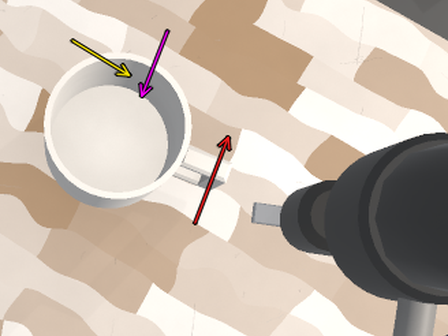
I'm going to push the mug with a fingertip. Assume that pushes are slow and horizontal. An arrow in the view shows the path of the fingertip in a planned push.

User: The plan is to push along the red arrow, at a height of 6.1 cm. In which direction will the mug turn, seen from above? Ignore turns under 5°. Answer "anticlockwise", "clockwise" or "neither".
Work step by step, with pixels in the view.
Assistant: The push goes from (194, 223) to (228, 137).
In the view, it goes mostly up.
The center of mass is at (121, 140). Projected to the push's height, it's at (123, 136).
The push's line passes right of the center of mass.
Pushing up, right of the center of mass, turns it counterclockwise.
Answer: anticlockwise
